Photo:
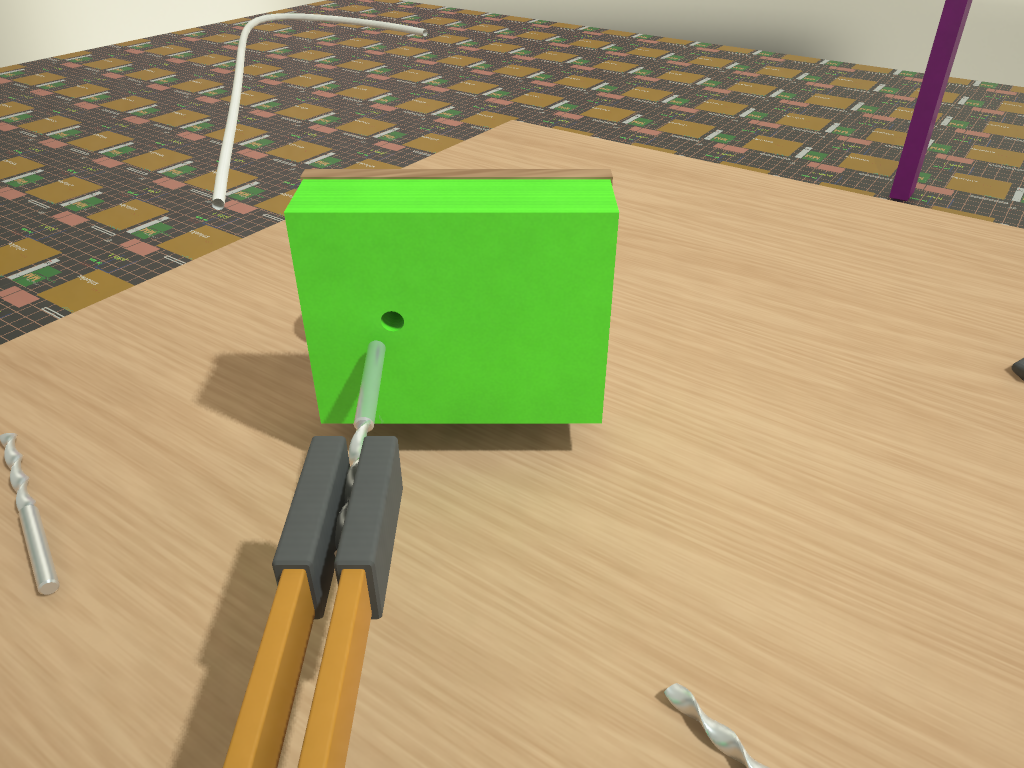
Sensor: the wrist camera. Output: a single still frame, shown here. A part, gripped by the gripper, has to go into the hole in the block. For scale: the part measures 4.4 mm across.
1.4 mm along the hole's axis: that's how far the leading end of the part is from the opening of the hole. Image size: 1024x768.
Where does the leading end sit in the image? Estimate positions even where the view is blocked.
(376, 346)
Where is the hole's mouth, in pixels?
(392, 321)
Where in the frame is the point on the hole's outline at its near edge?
(394, 311)
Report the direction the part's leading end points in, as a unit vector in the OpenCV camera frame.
[-0.04, -0.61, 0.79]
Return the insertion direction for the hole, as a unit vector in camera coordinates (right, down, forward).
[0.00, -0.58, 0.82]
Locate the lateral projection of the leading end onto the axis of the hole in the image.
(391, 324)
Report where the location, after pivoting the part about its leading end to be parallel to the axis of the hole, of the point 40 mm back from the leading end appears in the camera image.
(350, 451)
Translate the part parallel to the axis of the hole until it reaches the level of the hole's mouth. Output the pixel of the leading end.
(377, 343)
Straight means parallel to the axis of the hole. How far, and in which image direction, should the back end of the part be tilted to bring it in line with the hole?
2.8° to the left
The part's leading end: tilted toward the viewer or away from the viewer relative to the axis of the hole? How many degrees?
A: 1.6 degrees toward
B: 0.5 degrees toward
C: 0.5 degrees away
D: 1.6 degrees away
A
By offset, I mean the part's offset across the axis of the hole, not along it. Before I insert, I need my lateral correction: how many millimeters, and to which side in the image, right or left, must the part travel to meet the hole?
2 mm, right
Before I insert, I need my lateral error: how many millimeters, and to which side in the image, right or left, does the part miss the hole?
2 mm, left
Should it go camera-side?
Yes.
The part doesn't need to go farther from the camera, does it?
No, it doesn't.
